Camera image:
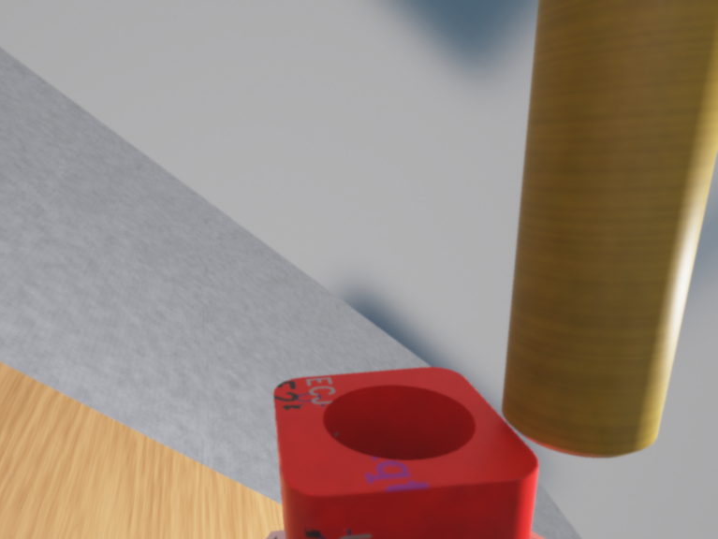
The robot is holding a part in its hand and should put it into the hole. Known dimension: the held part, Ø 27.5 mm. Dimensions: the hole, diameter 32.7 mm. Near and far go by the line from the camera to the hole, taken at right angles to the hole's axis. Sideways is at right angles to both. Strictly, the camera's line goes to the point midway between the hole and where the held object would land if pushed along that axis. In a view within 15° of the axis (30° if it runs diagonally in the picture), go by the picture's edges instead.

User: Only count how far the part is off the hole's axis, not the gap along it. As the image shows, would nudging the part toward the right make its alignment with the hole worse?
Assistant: Yes
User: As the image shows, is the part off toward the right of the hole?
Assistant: Yes
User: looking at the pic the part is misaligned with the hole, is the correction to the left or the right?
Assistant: to the left
